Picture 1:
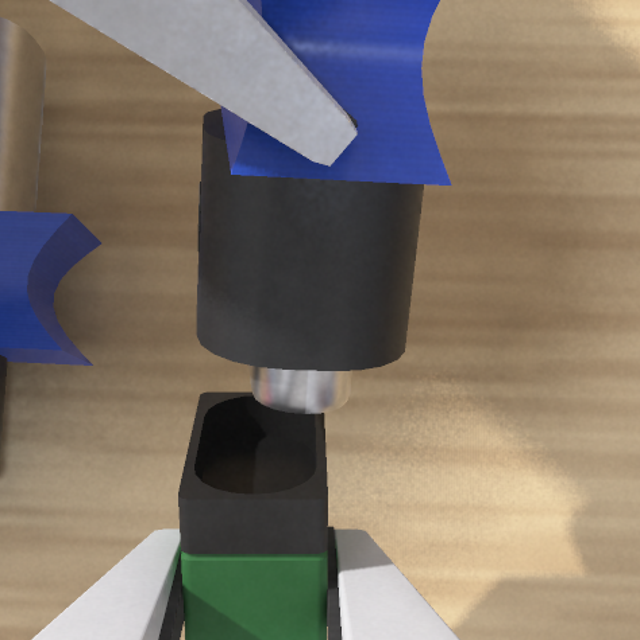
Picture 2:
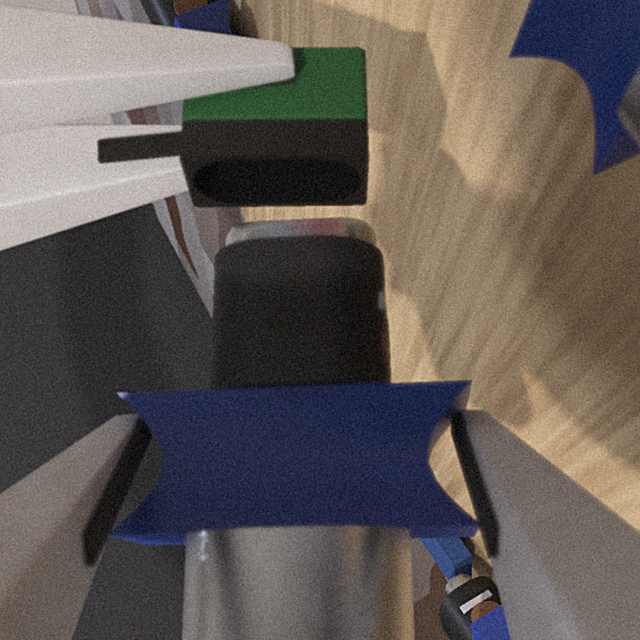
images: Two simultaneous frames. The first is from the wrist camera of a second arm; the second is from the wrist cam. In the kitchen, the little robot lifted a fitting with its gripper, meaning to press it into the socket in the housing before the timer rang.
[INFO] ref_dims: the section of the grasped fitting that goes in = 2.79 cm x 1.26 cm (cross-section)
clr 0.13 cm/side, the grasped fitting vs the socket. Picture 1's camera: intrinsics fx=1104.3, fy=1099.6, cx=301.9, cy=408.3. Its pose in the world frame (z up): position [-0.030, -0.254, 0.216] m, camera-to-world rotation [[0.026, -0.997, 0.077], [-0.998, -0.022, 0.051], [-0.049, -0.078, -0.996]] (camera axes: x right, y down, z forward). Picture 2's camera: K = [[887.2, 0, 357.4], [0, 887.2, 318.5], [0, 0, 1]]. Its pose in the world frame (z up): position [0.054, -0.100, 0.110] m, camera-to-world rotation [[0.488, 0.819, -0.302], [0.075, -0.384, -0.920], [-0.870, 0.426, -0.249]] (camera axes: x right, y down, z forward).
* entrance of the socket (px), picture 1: (257, 439)
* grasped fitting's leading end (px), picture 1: (295, 373)
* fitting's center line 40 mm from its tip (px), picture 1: (318, 58)
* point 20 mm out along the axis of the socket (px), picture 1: (255, 294)
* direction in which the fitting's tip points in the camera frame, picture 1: [-0.07, 0.91, 0.40]
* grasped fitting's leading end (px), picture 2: (301, 232)
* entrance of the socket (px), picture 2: (277, 182)
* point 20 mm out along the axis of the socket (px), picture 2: (276, 281)
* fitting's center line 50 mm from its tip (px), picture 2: (300, 507)
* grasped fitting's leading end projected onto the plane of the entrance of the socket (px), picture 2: (301, 195)
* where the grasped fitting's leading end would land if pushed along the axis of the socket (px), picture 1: (295, 427)
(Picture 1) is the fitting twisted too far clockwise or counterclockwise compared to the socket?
counterclockwise
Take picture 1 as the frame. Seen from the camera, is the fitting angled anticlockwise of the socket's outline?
Yes
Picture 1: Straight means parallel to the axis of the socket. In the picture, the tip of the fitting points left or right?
left
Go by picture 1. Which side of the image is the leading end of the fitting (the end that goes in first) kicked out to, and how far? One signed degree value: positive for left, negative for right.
4.0°
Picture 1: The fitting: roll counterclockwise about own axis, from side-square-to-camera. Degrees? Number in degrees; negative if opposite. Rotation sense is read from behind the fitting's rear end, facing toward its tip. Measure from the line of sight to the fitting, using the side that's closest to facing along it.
6.4
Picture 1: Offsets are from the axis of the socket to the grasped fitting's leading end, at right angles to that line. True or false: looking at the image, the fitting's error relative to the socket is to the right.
True
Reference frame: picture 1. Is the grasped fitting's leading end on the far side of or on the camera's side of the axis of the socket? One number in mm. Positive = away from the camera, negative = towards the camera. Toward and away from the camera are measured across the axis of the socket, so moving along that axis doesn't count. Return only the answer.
4
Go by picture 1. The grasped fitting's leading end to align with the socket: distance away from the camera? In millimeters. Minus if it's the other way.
-4
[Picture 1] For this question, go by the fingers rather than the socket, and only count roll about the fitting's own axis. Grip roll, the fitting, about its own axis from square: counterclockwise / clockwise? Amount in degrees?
counterclockwise, 5.2°
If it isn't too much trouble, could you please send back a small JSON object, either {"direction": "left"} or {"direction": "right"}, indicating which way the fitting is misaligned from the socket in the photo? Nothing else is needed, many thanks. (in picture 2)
{"direction": "right"}
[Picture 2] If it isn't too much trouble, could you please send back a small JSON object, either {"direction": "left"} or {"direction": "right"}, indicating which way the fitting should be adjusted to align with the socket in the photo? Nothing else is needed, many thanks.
{"direction": "left"}
